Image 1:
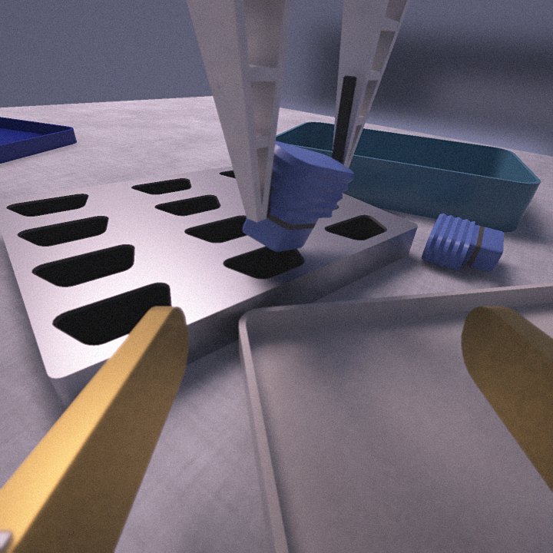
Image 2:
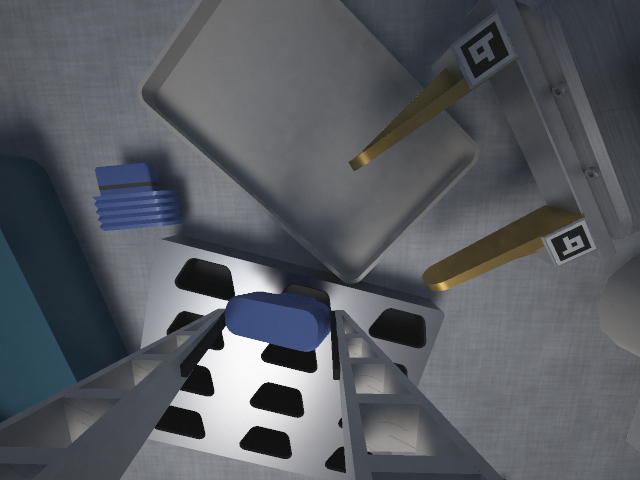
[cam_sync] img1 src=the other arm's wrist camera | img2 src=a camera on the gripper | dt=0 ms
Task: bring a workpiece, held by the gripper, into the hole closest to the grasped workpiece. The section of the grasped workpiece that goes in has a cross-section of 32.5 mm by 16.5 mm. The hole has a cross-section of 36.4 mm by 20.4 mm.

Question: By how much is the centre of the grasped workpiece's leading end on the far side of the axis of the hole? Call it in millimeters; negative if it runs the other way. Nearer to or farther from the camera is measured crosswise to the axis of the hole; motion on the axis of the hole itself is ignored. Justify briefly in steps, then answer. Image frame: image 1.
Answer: Image 1: leading end at (277, 239), hole at (269, 260)
Image 2: leading end at (298, 308), hole at (304, 303)
Let g be the gap along the axis, d the offset away from image 1's camera, and s the offset to the right in image 1
s ≈ 2.8 mm
In image 1 it looks 9.2 mm out along the axis: 0.86 g + 0.52 d - 0.01 s = 9.2
In image 2 it looks -3.5 mm across the axis (right is positive): -0.71 d - 0.71 s = -3.5
Solving: g = 9.4 mm, d = 2.1 mm
=> 2.1

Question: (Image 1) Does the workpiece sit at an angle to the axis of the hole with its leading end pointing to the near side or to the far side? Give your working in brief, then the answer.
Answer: If it were straight, the workpiece would be seen about 63° from end-on
It's seen about 67° from end-on
Its rear end leans 67 - 63 = 4° to the far side, so its leading end points to the near side
=> Near side

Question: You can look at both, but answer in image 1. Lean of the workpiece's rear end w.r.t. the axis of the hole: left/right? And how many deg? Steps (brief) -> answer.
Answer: Leading end at (277, 239)
30 mm back along its center line: (309, 175)
If it were straight, that would be at (282, 169)
The difference has a component of 28.1 px right
At about 2.58 px/mm, that's 28.1 / 2.58 = 10.9 mm
Its rear end leans asin(10.9 / 30) = 21° that way, so its leading end points left
=> Right, 21 degrees

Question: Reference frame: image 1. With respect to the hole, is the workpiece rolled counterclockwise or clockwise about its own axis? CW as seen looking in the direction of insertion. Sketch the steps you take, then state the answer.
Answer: Across its leading end, its midline runs from (265, 229) to (290, 249)
Matched to the hole, that would run from (267, 229) to (288, 249)
So it's rolled about 9° counterclockwise
=> Counterclockwise
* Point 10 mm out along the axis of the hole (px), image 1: (270, 240)
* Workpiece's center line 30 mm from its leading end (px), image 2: (275, 319)
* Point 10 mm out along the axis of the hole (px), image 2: (303, 310)
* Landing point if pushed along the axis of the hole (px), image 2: (299, 301)
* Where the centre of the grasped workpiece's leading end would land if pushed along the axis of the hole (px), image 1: (276, 258)
